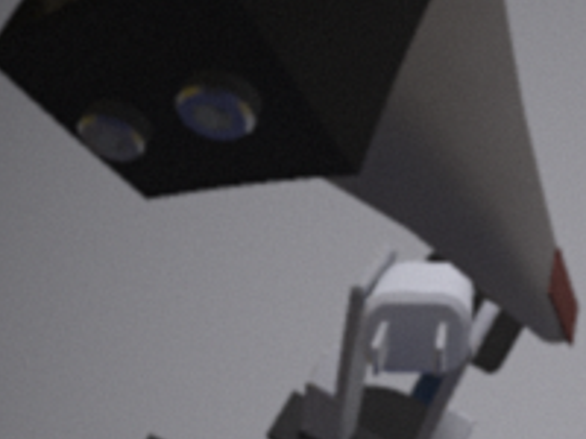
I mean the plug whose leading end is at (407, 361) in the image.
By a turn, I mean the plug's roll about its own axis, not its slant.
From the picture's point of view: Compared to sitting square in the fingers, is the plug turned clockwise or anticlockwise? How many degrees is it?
anticlockwise, 25°
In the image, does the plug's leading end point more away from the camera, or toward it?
toward
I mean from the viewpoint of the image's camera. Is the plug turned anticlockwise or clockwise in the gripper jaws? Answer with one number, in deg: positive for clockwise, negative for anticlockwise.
-25
